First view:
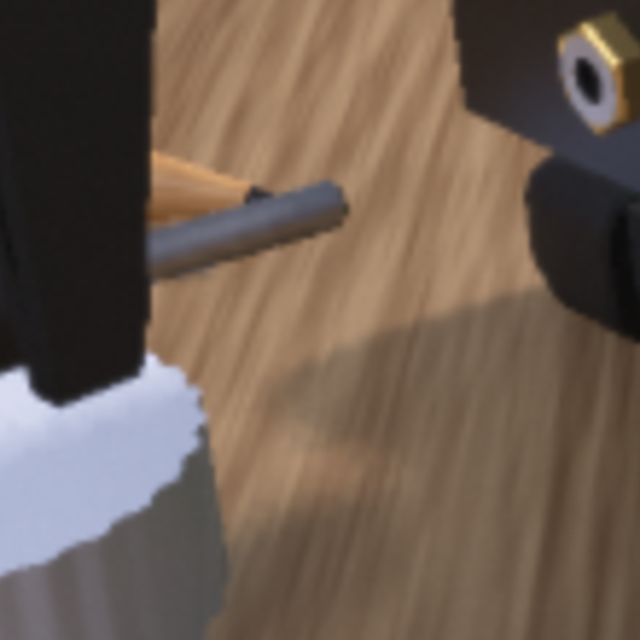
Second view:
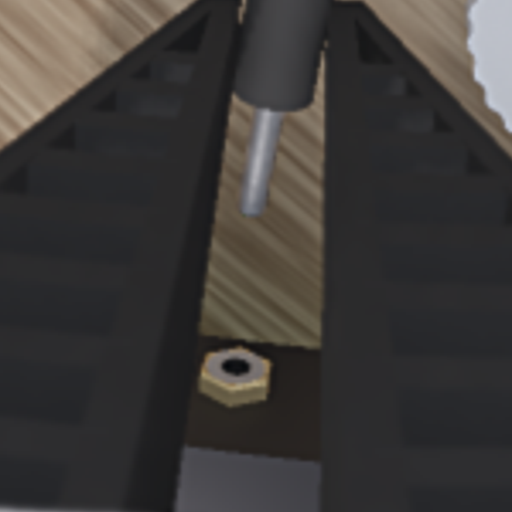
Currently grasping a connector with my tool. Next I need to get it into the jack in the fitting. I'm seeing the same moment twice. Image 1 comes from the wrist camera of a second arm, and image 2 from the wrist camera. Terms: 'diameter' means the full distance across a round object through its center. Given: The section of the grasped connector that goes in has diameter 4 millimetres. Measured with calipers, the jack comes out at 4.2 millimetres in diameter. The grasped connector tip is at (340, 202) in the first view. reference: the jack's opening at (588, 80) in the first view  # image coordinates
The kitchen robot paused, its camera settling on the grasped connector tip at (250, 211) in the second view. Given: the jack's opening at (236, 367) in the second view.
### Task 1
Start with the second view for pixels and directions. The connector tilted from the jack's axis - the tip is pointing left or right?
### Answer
Left

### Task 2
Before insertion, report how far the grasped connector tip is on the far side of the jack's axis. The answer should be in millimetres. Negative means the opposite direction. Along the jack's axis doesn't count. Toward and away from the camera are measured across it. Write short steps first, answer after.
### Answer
The second view: tip at (250, 211), jack at (236, 367)
The first view: tip at (340, 202), jack at (588, 80)
Let g be the gap along the axis, d the offset away from the second view's camera, and s the offset to the right in the second view
s ≈ 0.7 mm
In the second view it looks 20.7 mm out along the axis: 0.8 g + 0.6 d = 20.7
In the first view it looks 1.9 mm across the axis (down is positive): 0.94 d - 0.34 s = 1.9
Solving: g = 24.2 mm, d = 2.3 mm
So: 2.3

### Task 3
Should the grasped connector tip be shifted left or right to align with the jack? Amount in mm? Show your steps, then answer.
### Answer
Tip at (250, 211), jack at (236, 367)
Gap along the axis ≈ 24.3 mm
Pushed straight in, it lands at (242, 357)
Its miss has a component of 5.3 px right
Scale that way ≈ 7.34 px/mm
Offset = 5.3 / 7.34 = 0.7 mm
So: 0.7 mm left
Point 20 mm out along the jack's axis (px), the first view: (385, 159)
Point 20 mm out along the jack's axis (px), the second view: (242, 246)
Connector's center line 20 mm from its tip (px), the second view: (274, 78)
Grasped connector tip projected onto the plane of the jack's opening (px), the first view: (588, 105)
